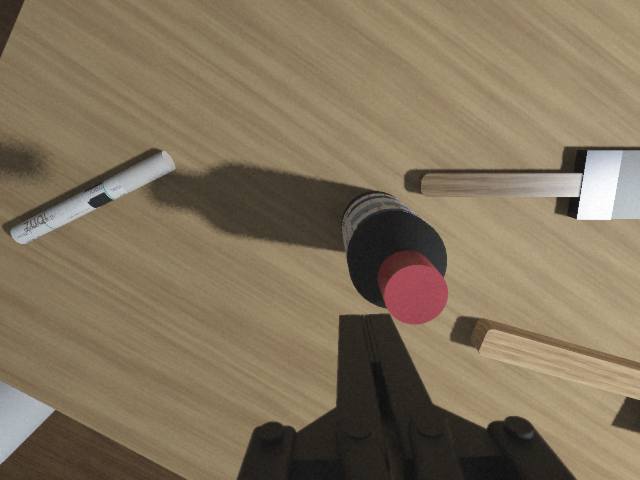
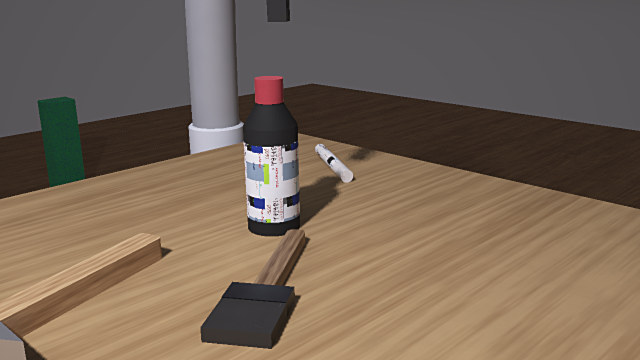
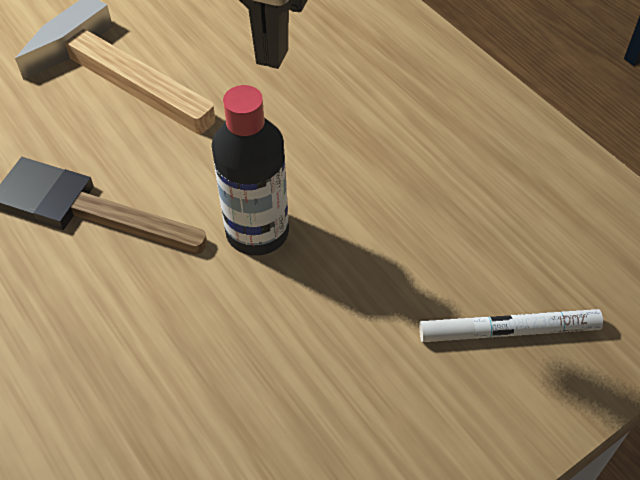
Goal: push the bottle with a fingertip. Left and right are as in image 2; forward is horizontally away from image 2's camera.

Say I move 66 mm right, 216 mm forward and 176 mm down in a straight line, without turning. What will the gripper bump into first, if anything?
Nothing
